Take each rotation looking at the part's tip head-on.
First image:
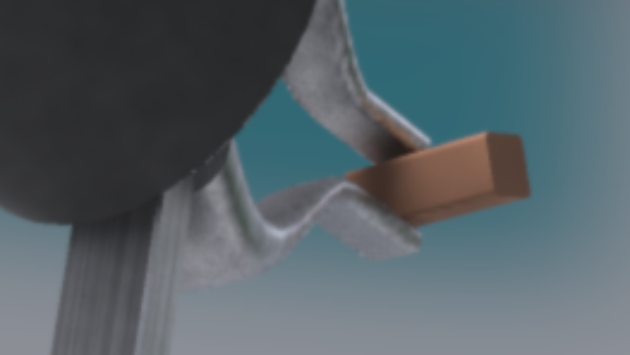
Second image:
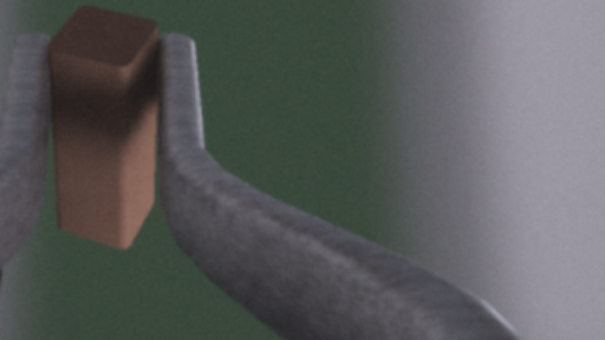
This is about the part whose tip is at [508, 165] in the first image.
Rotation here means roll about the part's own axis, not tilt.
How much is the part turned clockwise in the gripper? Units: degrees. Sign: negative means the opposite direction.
-23
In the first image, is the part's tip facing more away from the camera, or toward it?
Toward
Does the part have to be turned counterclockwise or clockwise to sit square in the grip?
Clockwise
